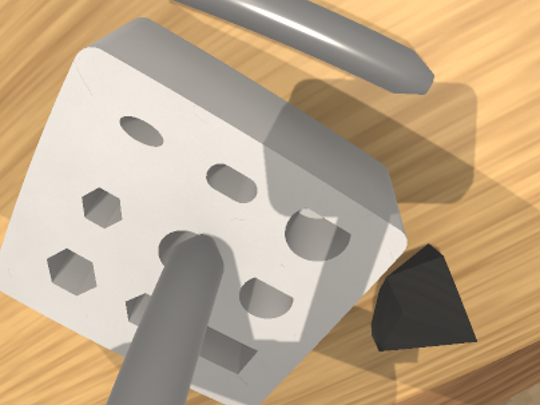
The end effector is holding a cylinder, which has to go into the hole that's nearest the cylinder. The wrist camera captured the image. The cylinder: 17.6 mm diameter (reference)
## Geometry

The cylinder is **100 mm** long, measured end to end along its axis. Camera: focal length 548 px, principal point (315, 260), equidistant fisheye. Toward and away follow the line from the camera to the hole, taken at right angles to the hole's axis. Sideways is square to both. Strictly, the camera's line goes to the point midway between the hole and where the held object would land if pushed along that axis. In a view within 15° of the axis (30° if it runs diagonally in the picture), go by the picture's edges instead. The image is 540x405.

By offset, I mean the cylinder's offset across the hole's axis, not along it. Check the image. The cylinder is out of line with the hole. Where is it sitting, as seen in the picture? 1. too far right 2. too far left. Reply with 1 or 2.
1
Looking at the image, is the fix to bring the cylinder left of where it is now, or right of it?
The fix is to bring it left.
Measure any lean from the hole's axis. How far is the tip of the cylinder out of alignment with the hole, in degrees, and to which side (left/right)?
2.1 degrees, right
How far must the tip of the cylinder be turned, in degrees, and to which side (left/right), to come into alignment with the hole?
2.1 degrees, left
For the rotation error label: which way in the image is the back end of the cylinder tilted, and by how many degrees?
Left, 2.1°
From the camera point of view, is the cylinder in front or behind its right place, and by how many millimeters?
In front, 7.0 mm
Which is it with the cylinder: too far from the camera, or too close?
Too close to the camera, 7.0 mm.
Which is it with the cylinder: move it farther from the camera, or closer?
Move it farther from the camera, 7.0 mm.
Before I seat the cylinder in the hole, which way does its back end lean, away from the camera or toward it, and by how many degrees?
Away from the camera, by 1.6 degrees.
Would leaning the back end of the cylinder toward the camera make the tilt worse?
No
